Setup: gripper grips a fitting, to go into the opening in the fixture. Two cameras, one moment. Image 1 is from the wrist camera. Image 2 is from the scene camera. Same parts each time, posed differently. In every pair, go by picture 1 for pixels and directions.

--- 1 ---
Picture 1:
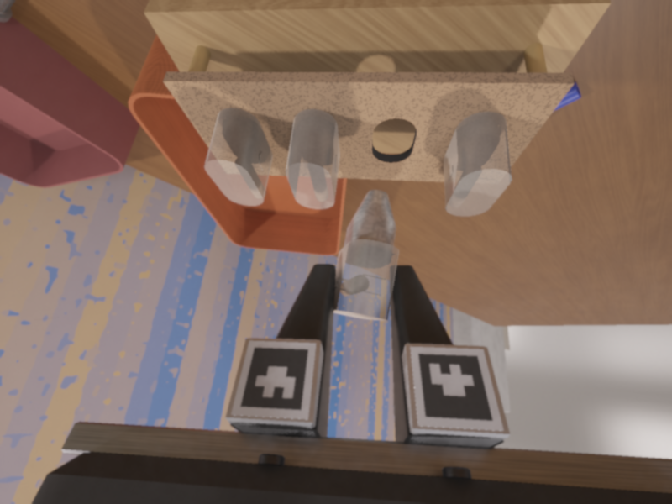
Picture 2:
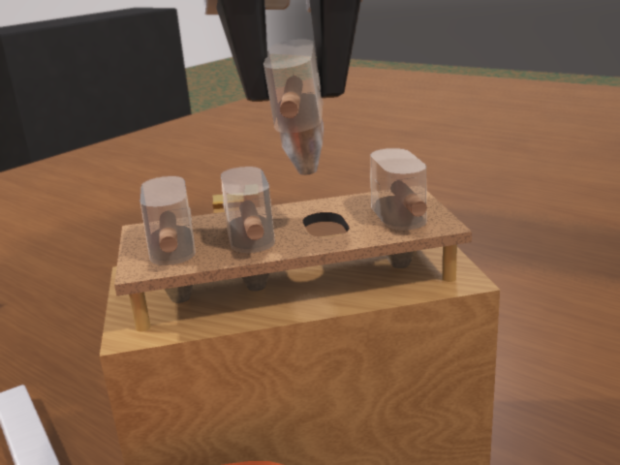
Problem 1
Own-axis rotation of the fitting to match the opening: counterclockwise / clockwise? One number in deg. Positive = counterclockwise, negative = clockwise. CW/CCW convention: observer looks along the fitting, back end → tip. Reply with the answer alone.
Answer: 15

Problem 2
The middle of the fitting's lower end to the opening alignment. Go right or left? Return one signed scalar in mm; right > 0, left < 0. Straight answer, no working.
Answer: 5.1
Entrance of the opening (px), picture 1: (393, 142)
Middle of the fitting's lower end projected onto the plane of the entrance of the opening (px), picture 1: (379, 143)

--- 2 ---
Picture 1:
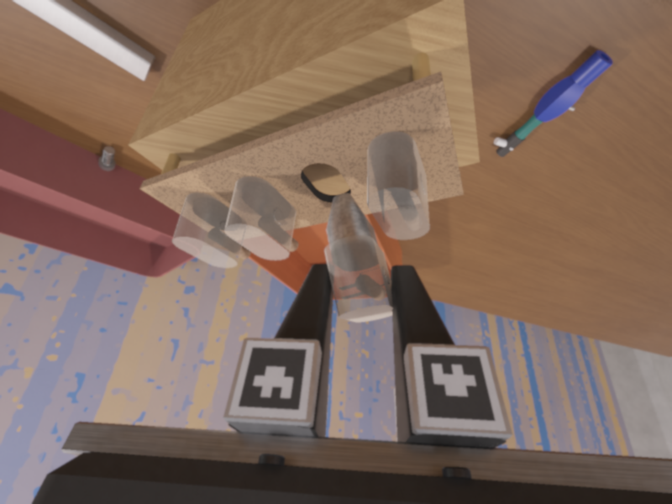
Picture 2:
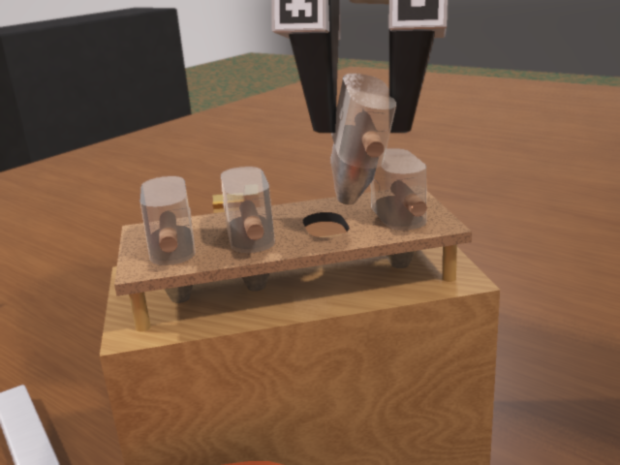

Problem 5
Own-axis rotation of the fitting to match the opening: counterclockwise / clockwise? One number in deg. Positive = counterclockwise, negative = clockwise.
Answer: 5

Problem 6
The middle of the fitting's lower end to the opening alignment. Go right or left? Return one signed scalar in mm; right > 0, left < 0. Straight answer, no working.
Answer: -6.9
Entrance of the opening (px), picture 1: (326, 184)
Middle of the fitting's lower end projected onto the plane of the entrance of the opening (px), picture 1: (345, 179)

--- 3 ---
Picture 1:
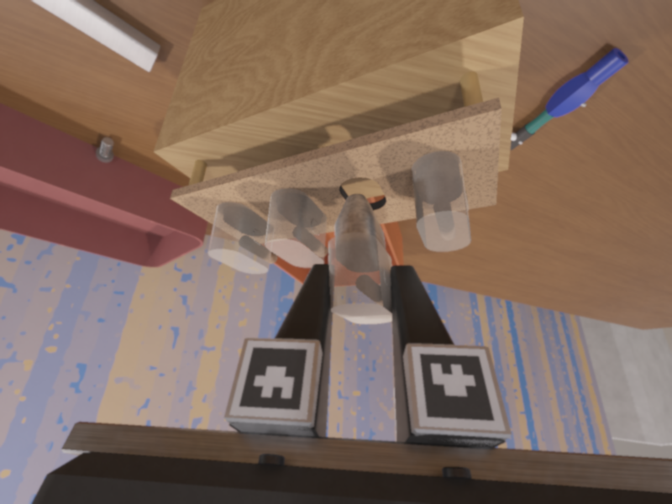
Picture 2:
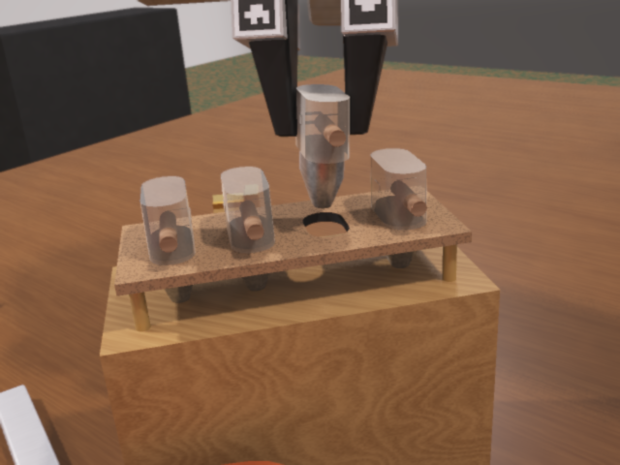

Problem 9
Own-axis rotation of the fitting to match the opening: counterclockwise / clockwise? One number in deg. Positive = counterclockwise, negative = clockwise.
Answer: 0

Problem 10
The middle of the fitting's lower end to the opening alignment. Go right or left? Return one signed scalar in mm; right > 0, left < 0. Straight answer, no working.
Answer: 1.9
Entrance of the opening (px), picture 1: (363, 195)
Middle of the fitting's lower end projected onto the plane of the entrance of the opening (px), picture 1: (358, 187)
